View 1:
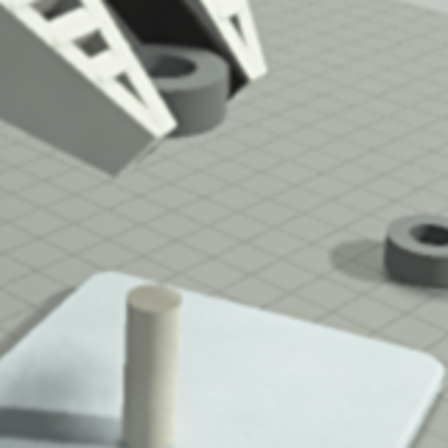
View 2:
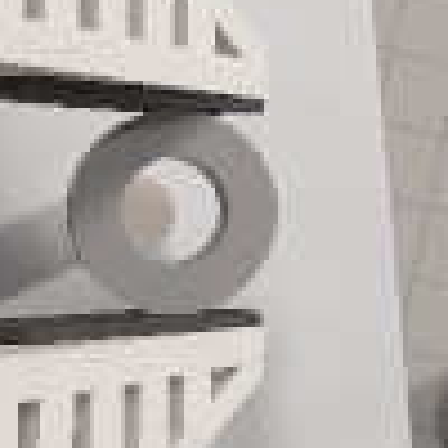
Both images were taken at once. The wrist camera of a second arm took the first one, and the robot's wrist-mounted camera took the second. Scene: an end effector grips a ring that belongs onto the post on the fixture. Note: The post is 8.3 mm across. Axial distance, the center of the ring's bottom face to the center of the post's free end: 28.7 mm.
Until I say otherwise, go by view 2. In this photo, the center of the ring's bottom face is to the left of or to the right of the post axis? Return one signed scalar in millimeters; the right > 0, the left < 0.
-0.5
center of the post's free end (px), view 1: (154, 297)
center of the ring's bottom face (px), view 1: (161, 114)
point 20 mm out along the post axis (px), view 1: (159, 173)
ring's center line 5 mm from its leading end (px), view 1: (162, 80)
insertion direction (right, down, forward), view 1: [-0.03, 0.90, 0.42]
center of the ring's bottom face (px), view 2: (166, 210)
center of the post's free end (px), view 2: (137, 213)
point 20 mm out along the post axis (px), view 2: (160, 215)
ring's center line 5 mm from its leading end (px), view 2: (173, 211)
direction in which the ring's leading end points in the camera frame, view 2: [-0.30, 0.00, 0.95]
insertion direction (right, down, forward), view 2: [-0.31, 0.01, 0.95]
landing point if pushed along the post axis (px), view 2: (132, 208)
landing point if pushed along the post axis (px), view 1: (153, 295)
